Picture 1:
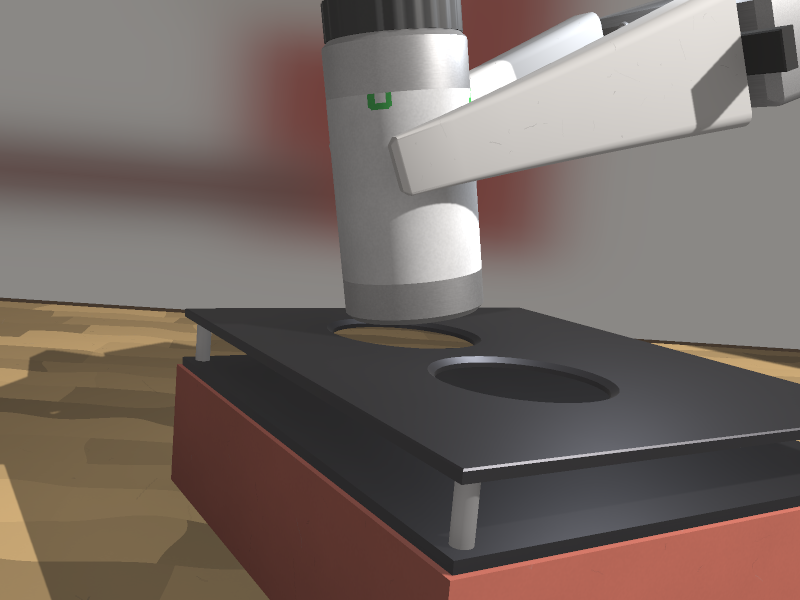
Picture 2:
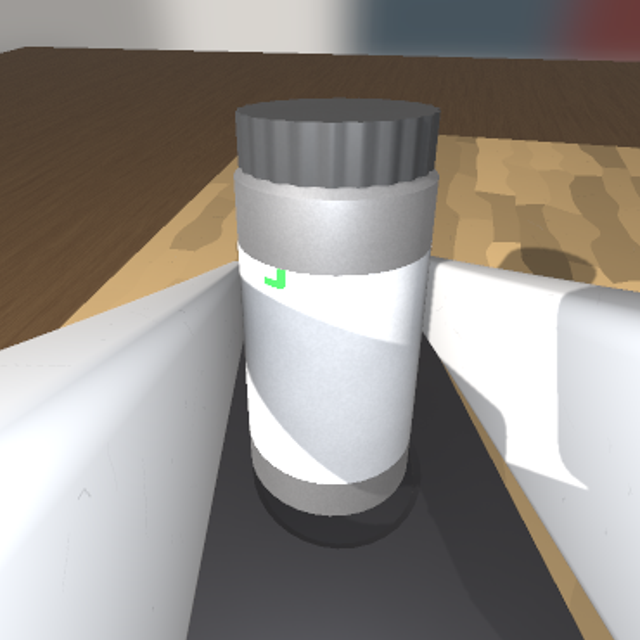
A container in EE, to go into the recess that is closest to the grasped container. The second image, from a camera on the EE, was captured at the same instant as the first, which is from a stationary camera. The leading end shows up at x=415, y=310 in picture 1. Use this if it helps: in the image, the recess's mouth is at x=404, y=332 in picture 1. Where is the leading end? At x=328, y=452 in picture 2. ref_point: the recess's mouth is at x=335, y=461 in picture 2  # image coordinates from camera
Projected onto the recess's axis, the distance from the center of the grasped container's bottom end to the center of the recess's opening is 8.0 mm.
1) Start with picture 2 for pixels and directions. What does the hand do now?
Swing the container's back end 10 degrees nearer to the camera, pivoting on its leading end. Move the container 2 mm to the right and 2 mm further from the camera. Then push it straight in.
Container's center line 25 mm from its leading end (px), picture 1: x=409, y=237
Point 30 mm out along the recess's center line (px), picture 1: x=411, y=244
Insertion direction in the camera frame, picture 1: [-0.09, 0.99, 0.14]
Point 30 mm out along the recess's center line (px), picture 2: x=337, y=398
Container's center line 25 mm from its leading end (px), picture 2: x=329, y=386
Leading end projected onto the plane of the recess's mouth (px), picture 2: x=328, y=467
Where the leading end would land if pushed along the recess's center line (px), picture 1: x=413, y=333
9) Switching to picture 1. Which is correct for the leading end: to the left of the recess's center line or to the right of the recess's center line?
Right
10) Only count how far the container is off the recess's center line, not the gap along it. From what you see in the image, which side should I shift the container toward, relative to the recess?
The left
